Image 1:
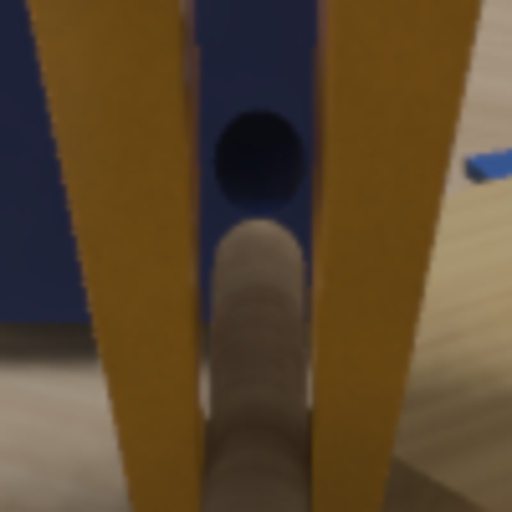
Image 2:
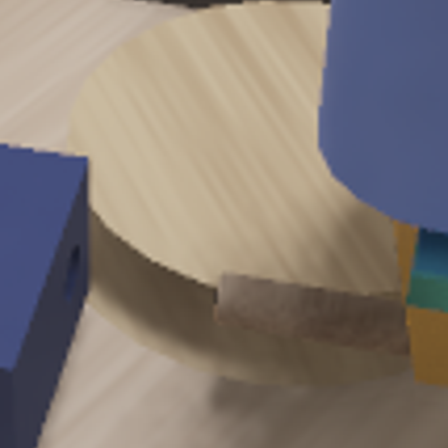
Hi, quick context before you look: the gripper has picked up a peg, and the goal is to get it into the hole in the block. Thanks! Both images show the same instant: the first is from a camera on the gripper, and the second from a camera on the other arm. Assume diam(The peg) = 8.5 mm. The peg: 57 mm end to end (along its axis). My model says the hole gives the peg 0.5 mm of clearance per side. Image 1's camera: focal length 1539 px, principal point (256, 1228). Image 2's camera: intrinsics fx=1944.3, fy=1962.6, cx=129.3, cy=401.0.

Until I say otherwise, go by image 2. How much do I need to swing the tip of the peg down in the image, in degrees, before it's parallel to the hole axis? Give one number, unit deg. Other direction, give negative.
0
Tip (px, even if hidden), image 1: (258, 268)
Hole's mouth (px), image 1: (259, 163)
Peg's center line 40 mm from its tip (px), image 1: (255, 495)
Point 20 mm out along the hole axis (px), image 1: (259, 248)
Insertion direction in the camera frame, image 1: [0.00, -0.81, 0.58]
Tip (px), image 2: (218, 297)
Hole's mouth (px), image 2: (72, 273)
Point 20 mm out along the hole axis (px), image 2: (192, 293)
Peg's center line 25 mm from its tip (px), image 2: (371, 323)
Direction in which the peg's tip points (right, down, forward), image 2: [-0.98, -0.17, 0.14]
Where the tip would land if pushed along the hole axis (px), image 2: (72, 273)
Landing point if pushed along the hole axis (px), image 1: (259, 163)
